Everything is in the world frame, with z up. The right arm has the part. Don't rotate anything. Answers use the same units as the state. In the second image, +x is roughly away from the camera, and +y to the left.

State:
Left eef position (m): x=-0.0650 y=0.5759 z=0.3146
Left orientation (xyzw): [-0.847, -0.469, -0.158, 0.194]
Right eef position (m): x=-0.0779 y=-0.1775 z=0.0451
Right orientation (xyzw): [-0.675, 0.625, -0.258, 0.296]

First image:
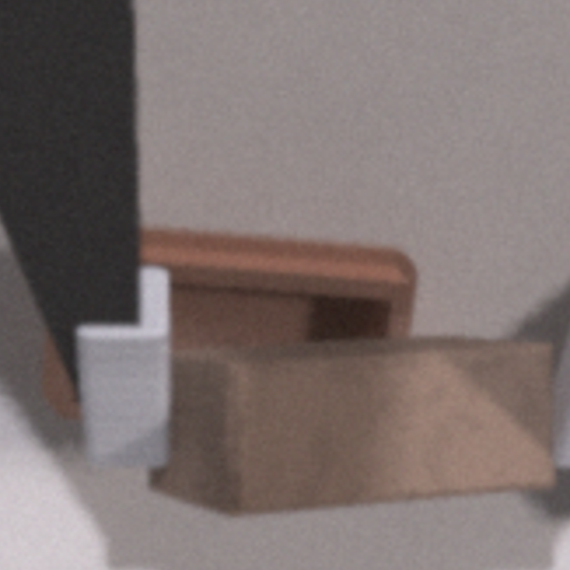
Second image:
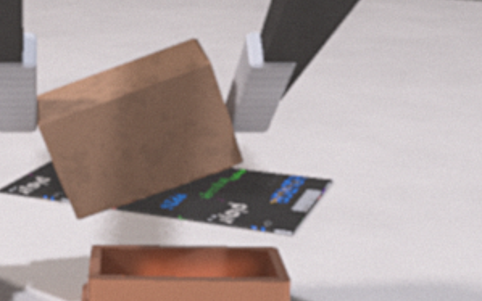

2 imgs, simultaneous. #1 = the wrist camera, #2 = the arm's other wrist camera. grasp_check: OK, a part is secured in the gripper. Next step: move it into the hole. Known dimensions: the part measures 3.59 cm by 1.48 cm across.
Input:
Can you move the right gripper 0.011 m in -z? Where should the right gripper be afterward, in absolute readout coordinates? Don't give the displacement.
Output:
x=-0.0779 y=-0.1775 z=0.0341
